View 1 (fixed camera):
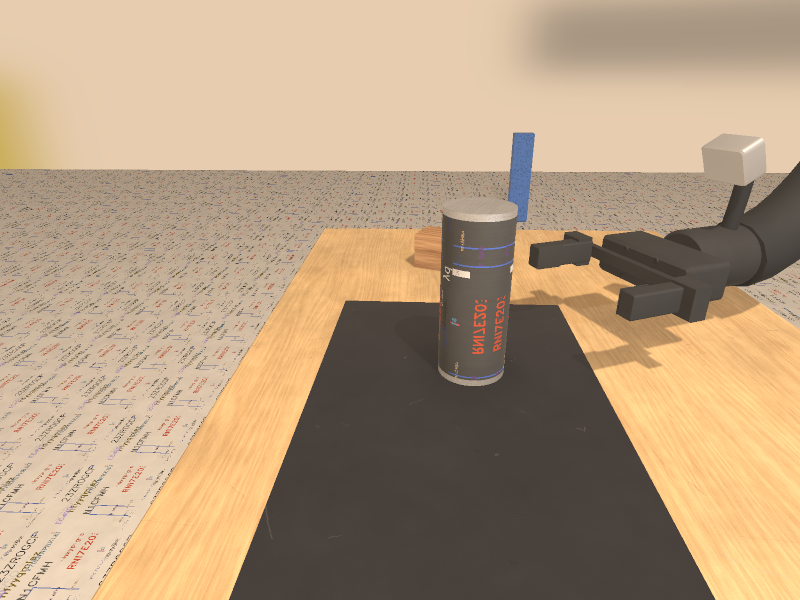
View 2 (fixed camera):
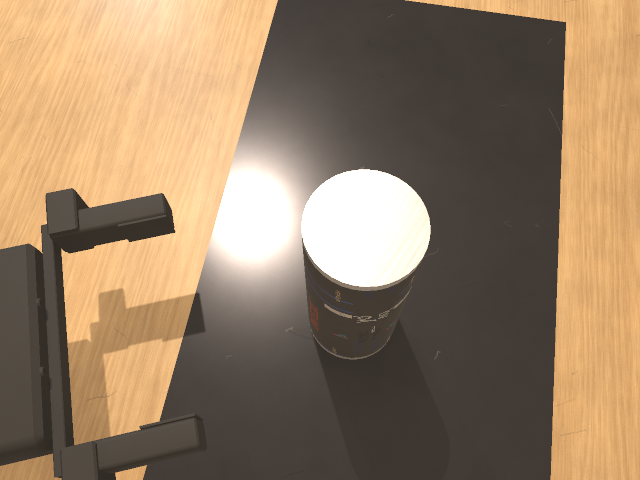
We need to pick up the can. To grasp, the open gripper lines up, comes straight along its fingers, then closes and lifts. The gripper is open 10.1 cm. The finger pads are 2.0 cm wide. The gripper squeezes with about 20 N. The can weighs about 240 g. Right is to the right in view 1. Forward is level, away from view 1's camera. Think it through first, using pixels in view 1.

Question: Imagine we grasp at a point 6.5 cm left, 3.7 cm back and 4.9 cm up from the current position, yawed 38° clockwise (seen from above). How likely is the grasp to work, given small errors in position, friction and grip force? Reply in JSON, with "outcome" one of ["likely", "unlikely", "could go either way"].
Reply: Open fingertips: [498, 254] and [515, 215]
Their height above the table: 11.6 cm
Way in: clear.
The fingers overlap it by 0.5 cm from their tips.
They meet a corner or a slope.
That's too steep for friction to hold.
Answer: {"outcome": "unlikely"}
